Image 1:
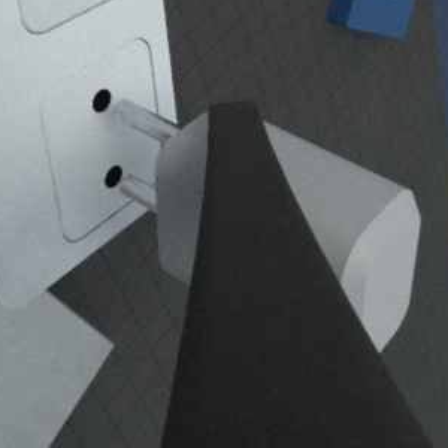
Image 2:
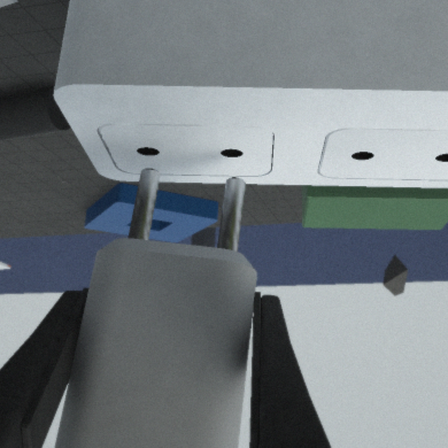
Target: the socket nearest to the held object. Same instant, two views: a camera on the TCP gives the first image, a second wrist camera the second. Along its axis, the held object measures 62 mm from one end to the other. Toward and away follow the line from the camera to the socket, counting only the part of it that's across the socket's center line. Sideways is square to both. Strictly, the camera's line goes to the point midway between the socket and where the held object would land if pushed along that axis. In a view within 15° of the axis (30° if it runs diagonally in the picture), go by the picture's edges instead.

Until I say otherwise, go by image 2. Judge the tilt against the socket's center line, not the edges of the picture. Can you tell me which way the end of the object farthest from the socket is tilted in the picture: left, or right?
Left
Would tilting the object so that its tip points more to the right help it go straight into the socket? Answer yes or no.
no
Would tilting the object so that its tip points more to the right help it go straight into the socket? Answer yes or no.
no
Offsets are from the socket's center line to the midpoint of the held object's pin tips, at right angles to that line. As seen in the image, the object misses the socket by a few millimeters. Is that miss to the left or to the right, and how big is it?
To the right, 1 mm
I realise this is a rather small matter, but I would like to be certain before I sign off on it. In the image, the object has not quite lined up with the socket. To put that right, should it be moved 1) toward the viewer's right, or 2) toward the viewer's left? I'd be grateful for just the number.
2
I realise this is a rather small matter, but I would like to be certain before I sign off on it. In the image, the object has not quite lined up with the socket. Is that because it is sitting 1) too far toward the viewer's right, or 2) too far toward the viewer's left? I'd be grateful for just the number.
1
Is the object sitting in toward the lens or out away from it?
in
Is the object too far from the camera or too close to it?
Too close to the camera, by 1 mm.
